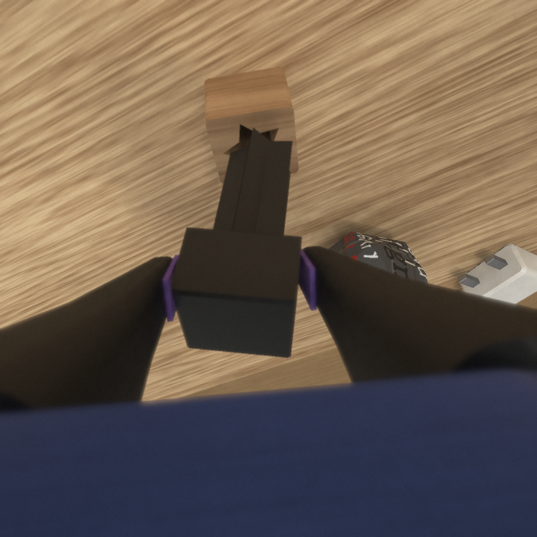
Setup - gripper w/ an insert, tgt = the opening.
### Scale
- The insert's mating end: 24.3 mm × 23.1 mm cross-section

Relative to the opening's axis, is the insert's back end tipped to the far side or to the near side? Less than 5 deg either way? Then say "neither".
neither
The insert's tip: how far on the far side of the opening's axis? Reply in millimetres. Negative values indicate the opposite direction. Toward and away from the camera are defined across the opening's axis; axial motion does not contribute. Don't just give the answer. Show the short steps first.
Tip at [264, 155], opening at [254, 148]
Gap along the axis ≈ 14.4 mm
Pushed straight in, it lands at [260, 132]
Its miss has a component of 15.2 px to the near side
Scale that way ≈ 2.08 px/mm
Offset = 15.2 / 2.08 = 7.3 mm
Answer: -7.3
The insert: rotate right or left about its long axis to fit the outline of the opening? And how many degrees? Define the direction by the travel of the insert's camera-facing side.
Left, 7 deg
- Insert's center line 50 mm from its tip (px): [246, 260]
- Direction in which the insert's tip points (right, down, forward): [0.10, -0.81, 0.58]
